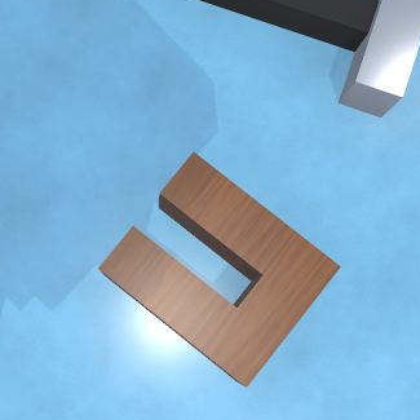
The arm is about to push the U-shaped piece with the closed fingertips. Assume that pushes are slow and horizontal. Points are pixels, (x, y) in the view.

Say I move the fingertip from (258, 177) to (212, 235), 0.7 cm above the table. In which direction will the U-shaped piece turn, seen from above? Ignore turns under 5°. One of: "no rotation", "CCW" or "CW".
CCW
